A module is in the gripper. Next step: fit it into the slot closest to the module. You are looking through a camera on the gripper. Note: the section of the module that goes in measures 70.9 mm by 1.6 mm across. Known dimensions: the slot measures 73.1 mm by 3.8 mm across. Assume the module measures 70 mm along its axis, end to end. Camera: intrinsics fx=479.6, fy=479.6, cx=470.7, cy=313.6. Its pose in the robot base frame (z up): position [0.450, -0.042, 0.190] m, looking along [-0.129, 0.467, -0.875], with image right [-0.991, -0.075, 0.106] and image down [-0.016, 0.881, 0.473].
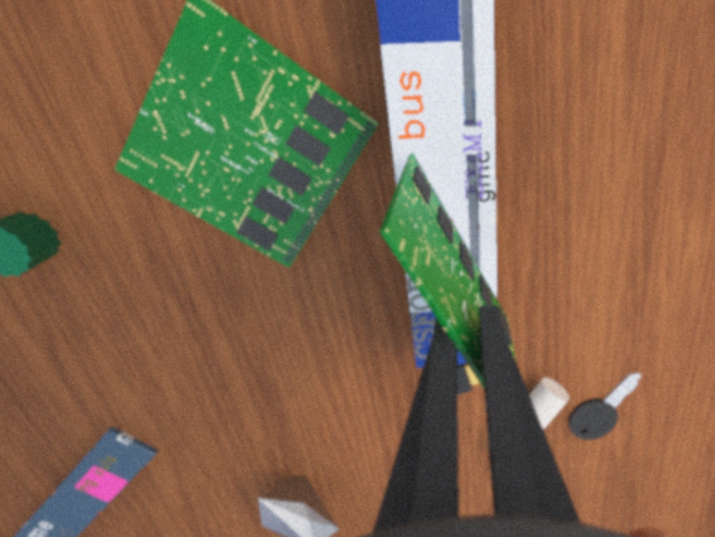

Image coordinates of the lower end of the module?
(463, 243)
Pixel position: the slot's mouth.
(474, 253)
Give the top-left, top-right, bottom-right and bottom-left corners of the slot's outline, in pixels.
(466, 155), (477, 154), (482, 334), (473, 335)
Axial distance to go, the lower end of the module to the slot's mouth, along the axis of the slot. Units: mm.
10.3 mm
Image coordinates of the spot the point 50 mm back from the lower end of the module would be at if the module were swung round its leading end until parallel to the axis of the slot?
(480, 308)
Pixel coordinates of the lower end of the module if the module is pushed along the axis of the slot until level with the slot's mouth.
(460, 234)
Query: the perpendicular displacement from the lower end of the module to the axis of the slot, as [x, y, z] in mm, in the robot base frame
[-6.0, 7.5, 0.0]
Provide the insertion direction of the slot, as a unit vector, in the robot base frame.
[0.00, 0.00, -1.00]
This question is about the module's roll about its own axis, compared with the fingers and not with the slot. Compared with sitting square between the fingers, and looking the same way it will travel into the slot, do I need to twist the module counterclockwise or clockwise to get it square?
clockwise
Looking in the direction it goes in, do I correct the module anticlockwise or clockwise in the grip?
clockwise
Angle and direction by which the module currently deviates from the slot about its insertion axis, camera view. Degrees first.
25.9° counterclockwise
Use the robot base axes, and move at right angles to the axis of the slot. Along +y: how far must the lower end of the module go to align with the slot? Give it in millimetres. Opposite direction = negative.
7.5
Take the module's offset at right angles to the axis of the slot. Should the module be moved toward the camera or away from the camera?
away from the camera
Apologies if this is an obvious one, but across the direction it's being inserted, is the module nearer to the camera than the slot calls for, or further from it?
nearer
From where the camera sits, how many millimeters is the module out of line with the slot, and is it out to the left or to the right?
3.2 mm, to the left
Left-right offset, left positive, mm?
3.2 mm
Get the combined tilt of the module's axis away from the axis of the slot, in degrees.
4.9°
